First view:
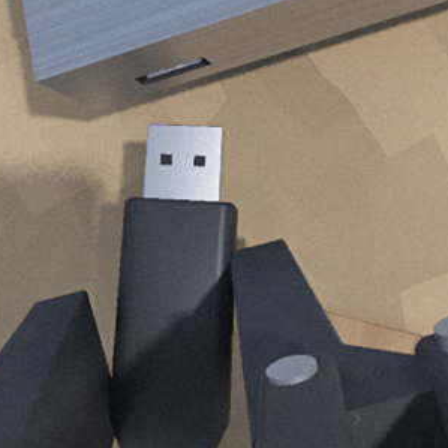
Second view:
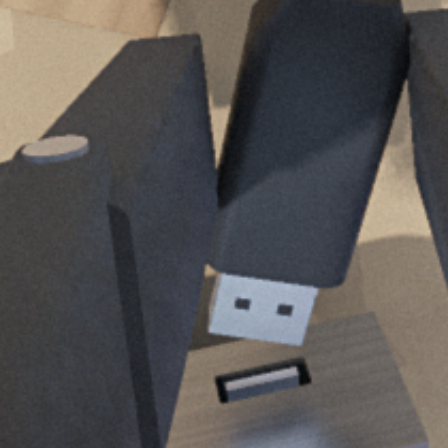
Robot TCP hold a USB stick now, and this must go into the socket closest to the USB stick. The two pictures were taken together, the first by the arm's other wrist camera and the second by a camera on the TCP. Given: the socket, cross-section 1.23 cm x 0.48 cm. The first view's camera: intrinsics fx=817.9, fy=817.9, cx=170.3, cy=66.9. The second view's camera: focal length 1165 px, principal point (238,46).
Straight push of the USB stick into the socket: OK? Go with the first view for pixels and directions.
Not yet. Tilt the USB stick's back end 16° to the right and 3° toward the viewer, pivoting on its leading end. Twist it 12° anticlockwise, as seen from its back end. Then push it straight in.
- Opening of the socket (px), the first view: (173,71)
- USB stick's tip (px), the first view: (186,127)
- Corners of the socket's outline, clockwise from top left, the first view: (133,79), (203,56), (212,64), (144,85)
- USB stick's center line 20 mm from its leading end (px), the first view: (179,254)
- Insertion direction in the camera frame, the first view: [-0.20, -0.93, 0.32]
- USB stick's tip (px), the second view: (254,327)
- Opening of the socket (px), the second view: (262,379)
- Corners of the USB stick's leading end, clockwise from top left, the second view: (208,308), (300,321), (302,347), (207,333)
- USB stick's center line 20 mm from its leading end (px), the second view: (286,204)
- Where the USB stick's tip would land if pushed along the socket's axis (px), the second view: (261,380)
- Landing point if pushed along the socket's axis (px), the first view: (174,71)
